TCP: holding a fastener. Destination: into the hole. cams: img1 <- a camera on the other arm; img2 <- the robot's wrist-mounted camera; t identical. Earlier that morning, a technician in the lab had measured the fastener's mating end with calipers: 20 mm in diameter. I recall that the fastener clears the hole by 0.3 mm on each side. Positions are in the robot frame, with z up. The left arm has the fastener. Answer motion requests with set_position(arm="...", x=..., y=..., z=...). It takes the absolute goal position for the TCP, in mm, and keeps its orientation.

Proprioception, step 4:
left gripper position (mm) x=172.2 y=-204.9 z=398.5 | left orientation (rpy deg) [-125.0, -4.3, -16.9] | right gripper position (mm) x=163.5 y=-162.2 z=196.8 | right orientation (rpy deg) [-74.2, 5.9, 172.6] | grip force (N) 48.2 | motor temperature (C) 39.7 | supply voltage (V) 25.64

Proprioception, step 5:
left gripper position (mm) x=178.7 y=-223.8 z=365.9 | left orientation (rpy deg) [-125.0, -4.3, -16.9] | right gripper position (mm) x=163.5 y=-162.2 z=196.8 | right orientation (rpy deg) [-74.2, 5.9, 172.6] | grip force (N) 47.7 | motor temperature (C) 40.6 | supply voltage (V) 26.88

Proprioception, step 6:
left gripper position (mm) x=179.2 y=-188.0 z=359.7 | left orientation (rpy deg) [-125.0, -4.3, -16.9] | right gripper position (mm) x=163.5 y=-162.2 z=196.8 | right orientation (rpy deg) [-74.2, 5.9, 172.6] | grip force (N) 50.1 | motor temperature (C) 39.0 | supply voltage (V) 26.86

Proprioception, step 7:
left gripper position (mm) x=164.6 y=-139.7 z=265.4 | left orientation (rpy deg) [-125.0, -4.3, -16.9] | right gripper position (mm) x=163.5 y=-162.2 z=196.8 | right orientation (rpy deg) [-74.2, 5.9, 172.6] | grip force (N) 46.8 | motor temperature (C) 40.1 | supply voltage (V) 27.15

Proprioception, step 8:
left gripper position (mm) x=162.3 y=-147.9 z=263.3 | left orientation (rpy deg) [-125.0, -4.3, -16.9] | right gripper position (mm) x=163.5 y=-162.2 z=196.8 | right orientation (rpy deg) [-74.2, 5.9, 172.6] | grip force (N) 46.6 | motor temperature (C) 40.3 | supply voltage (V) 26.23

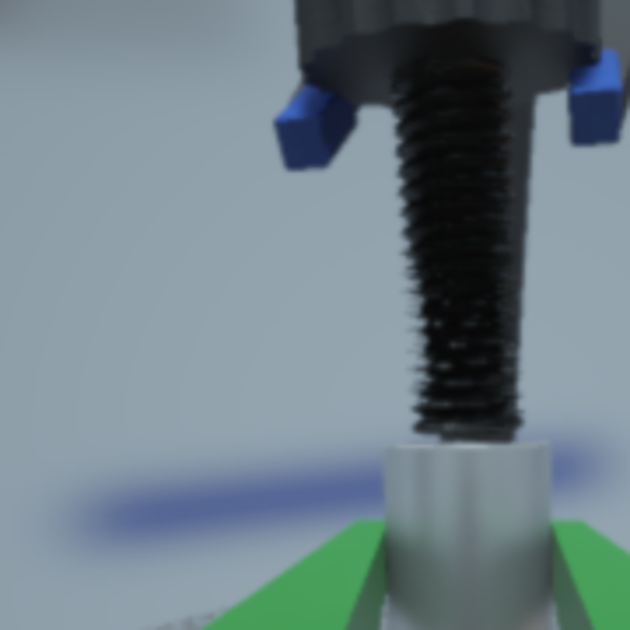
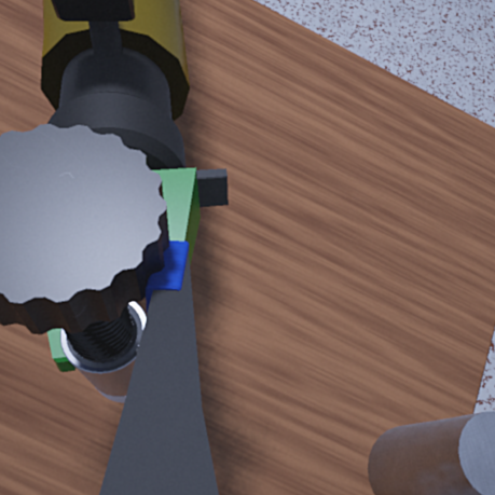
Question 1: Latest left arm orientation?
[-125.0, -4.3, -16.9]
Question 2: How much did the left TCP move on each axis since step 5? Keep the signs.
x=-16.4 y=75.9 z=-102.6
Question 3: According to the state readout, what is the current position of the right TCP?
x=163.5 y=-162.2 z=196.8
